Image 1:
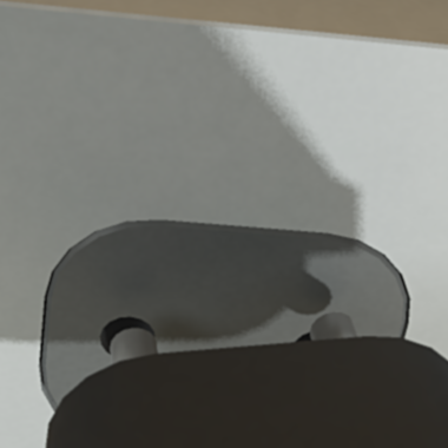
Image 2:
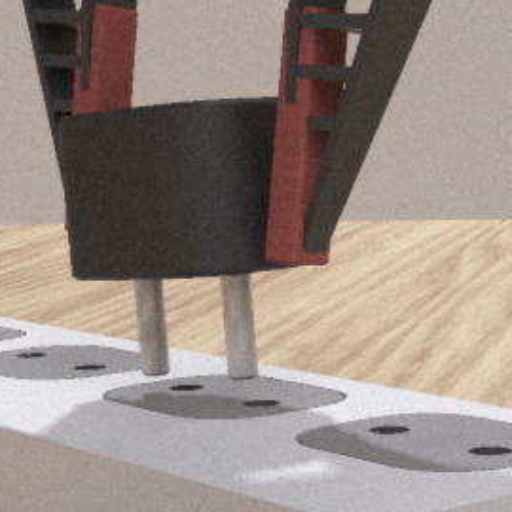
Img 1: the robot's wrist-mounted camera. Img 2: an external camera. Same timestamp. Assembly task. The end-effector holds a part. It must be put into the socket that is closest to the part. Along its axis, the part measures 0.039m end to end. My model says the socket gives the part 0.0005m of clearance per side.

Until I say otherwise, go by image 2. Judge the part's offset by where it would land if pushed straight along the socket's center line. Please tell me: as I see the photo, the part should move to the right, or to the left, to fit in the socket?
To the right
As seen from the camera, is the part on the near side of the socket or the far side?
near
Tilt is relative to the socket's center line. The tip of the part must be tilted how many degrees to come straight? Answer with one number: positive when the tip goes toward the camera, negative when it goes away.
-3°
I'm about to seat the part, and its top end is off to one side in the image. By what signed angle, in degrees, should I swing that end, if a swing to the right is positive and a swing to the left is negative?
2°
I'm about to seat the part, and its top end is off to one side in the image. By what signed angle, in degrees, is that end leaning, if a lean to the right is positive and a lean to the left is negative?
-2°
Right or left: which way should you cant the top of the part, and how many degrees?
Right, 2 degrees
